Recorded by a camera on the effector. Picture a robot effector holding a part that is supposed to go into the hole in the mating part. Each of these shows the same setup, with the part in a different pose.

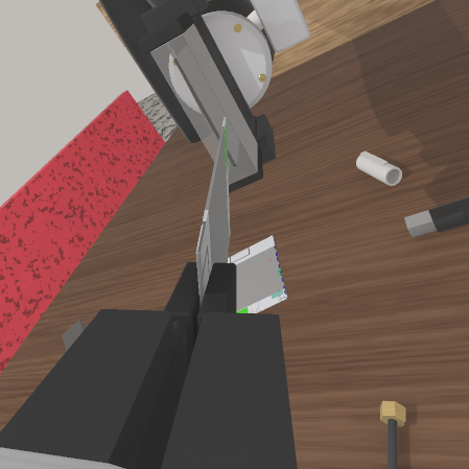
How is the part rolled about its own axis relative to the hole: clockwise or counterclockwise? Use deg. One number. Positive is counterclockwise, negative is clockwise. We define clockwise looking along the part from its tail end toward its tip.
-26

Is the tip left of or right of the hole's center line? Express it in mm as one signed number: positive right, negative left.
14.1
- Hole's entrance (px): (206, 115)

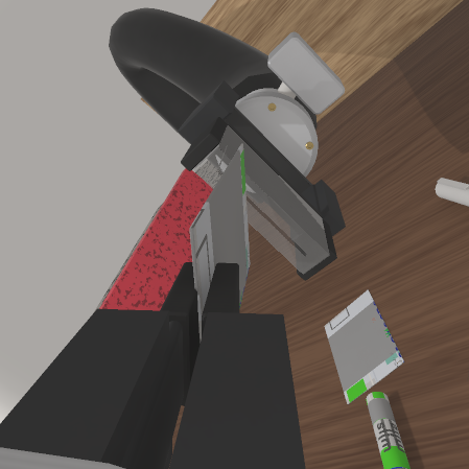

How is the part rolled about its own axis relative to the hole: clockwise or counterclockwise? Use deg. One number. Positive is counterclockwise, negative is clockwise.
-41

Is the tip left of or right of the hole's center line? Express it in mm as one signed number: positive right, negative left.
-7.5
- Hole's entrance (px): (262, 213)

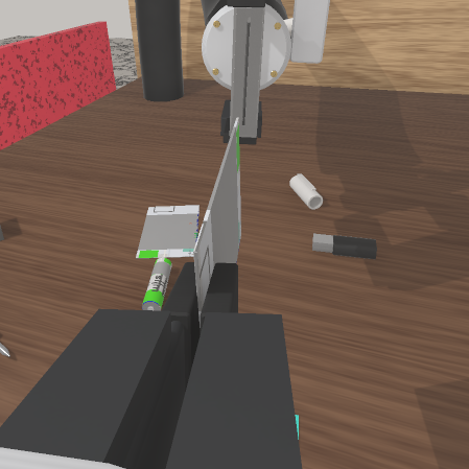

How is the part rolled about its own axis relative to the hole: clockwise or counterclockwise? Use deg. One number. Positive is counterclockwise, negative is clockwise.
4
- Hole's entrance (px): (245, 76)

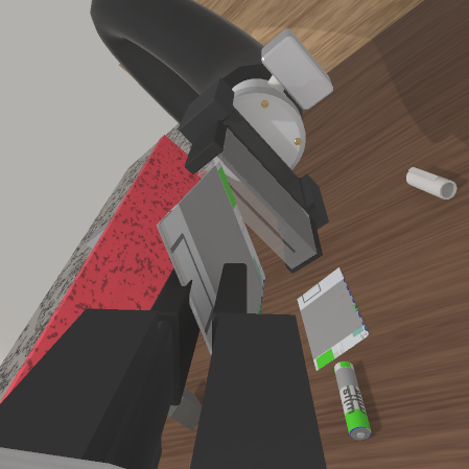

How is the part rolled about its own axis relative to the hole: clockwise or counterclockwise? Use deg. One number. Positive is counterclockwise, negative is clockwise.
-19

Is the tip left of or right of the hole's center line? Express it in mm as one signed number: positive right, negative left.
-7.6
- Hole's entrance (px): (259, 216)

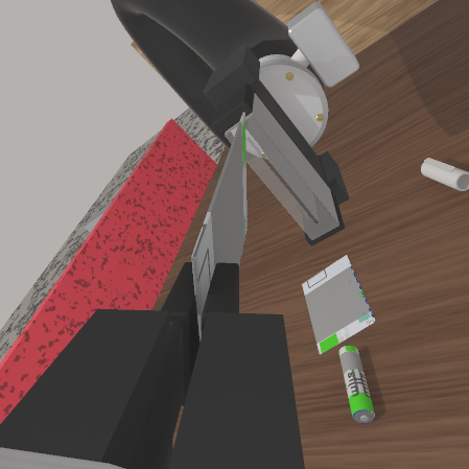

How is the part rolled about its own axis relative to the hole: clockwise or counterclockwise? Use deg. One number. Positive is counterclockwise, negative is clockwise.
-37

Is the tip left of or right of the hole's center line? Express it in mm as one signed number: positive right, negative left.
-16.7
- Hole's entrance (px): (284, 182)

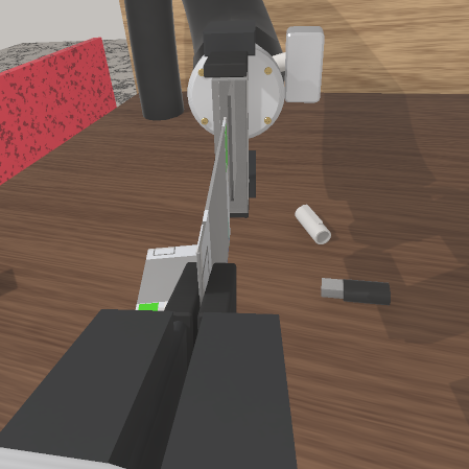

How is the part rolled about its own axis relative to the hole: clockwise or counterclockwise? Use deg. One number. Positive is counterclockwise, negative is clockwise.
0

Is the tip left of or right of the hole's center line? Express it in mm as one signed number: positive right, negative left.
0.0
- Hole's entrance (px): (230, 151)

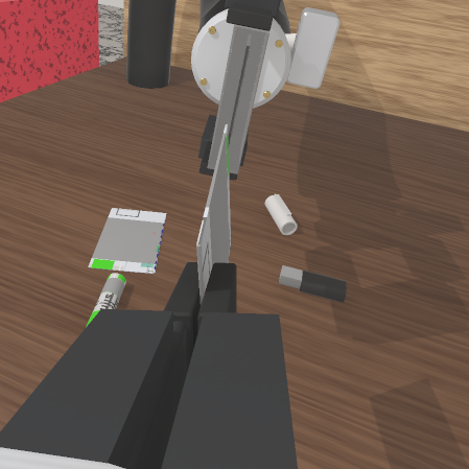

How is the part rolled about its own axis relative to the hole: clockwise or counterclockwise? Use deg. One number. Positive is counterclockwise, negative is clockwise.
13
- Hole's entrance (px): (235, 106)

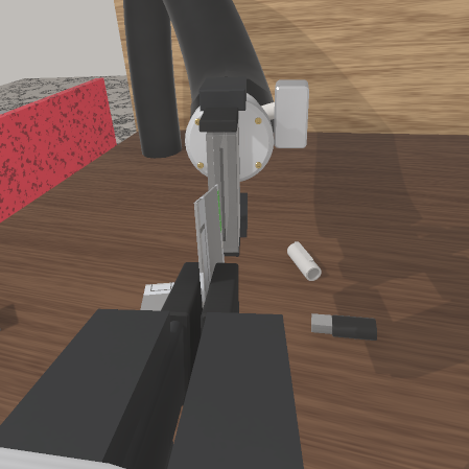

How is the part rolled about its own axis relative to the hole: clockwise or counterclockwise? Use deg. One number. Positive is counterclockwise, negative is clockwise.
4

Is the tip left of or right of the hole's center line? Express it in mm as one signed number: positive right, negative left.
2.9
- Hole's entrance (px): (222, 197)
